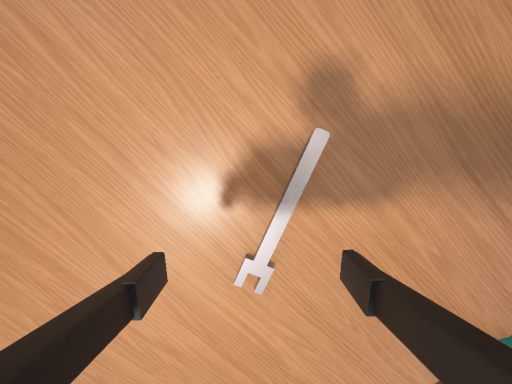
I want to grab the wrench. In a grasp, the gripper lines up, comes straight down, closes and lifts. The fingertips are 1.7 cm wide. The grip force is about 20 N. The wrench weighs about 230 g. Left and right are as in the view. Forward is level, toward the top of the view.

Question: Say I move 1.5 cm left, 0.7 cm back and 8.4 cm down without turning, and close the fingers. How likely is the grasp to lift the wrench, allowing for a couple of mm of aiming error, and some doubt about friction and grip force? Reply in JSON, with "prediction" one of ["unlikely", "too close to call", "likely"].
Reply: {"prediction": "too close to call"}

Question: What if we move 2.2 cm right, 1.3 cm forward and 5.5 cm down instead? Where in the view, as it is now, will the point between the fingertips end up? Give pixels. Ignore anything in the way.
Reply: (278, 213)

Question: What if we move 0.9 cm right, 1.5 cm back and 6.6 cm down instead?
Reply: (263, 238)
